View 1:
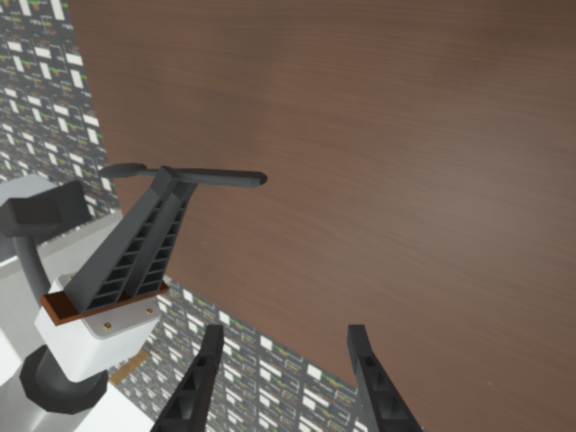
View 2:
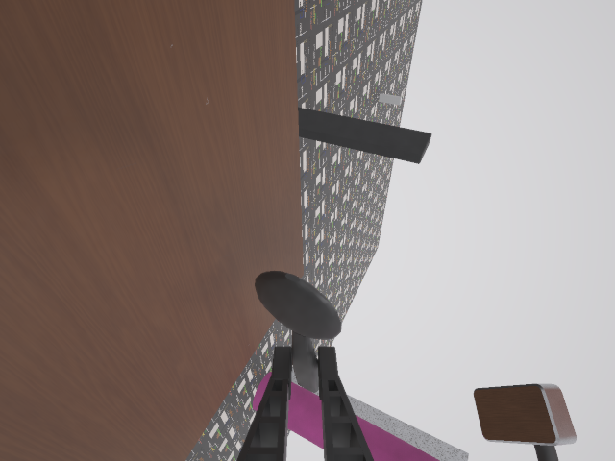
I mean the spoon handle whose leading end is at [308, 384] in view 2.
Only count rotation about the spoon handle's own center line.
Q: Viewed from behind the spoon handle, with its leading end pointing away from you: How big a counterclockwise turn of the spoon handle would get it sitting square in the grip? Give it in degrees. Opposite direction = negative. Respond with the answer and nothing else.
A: 26
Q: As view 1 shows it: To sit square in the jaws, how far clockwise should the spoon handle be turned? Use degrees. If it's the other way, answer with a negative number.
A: 26
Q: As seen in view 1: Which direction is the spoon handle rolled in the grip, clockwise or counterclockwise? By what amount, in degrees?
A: 26 degrees counterclockwise
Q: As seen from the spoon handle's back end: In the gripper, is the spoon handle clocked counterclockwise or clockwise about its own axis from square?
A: clockwise
